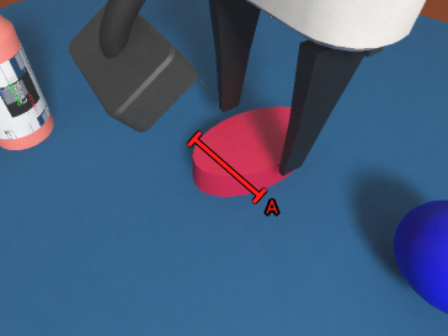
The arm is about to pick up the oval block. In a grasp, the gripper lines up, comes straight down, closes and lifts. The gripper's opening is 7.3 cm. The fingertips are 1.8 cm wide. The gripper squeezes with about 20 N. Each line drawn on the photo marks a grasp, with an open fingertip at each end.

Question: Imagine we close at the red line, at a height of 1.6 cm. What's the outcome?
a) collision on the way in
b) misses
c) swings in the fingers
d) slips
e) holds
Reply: e
